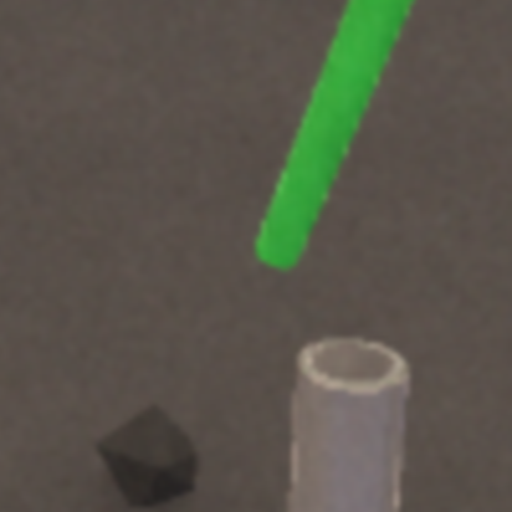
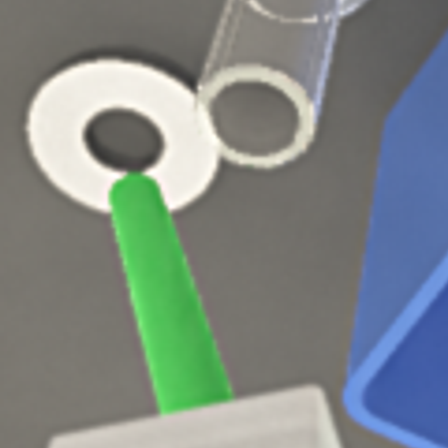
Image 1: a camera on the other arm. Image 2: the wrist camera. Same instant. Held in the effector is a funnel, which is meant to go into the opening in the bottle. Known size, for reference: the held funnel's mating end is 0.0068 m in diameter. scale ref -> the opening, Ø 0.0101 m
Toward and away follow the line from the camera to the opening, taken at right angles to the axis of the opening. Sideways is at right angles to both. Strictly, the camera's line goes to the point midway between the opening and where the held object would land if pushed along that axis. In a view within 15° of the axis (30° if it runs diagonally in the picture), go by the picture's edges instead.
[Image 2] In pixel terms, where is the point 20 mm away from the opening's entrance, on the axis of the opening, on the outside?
(224, 228)

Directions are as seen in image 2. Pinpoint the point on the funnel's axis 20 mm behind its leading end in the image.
(169, 312)

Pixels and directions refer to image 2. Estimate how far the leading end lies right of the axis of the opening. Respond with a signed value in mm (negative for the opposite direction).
-10

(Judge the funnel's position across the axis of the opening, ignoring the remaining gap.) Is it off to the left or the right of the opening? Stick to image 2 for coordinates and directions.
left

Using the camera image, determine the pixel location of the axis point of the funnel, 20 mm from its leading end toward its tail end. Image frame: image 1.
(329, 126)

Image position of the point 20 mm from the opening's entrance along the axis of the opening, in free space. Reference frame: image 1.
(361, 211)

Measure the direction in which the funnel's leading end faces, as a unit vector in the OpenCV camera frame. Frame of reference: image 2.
[-0.39, -0.56, 0.73]

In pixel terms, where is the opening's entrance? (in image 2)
(254, 118)

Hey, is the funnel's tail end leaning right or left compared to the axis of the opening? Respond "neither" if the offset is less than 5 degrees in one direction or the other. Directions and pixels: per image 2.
Right

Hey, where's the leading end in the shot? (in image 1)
(276, 253)

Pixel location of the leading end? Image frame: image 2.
(134, 194)

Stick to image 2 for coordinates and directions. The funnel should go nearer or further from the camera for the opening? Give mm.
Nearer, 6 mm.

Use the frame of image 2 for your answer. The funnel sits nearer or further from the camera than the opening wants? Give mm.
Further, 6 mm.

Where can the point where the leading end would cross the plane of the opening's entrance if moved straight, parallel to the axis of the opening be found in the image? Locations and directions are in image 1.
(272, 339)

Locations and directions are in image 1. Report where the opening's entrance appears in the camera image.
(352, 362)

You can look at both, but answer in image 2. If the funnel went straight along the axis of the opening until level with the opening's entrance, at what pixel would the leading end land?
(156, 132)

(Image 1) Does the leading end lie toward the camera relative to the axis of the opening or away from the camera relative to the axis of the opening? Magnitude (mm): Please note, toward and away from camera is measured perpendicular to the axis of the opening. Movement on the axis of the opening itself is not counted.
5 mm away

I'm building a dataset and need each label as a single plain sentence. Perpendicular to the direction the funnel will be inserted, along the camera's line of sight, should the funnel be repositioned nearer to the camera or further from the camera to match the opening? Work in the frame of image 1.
It should be repositioned nearer to the camera.

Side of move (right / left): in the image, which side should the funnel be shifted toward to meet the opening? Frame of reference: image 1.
Right

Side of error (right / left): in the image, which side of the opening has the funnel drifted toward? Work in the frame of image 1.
Left
